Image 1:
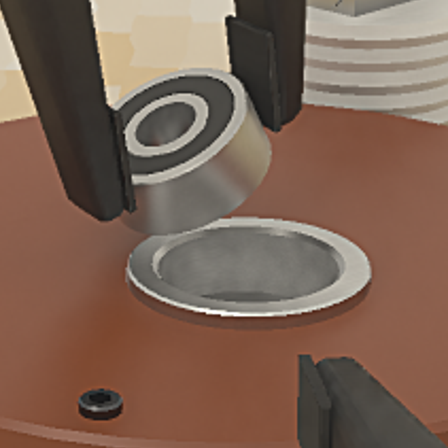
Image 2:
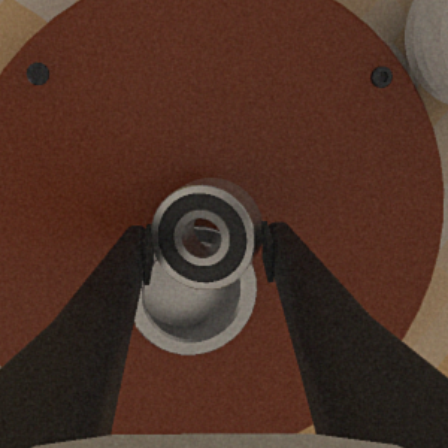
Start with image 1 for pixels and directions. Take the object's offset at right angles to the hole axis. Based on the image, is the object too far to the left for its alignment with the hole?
Yes

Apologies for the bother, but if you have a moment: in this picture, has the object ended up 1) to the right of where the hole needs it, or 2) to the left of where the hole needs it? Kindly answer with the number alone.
2

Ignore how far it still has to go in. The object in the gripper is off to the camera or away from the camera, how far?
Away from the camera, 18 mm.

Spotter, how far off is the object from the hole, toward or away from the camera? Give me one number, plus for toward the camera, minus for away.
-18 mm

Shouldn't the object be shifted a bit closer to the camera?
Yes

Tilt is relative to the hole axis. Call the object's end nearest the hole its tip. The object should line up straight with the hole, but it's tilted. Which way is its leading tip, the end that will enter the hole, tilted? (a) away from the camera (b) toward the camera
a

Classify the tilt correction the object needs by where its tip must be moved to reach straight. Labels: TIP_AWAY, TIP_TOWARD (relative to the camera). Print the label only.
TIP_TOWARD

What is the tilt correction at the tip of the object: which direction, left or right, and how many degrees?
Left, 21°

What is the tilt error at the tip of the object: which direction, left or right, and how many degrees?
Right, 21°

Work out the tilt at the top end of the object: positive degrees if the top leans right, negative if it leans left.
-21°
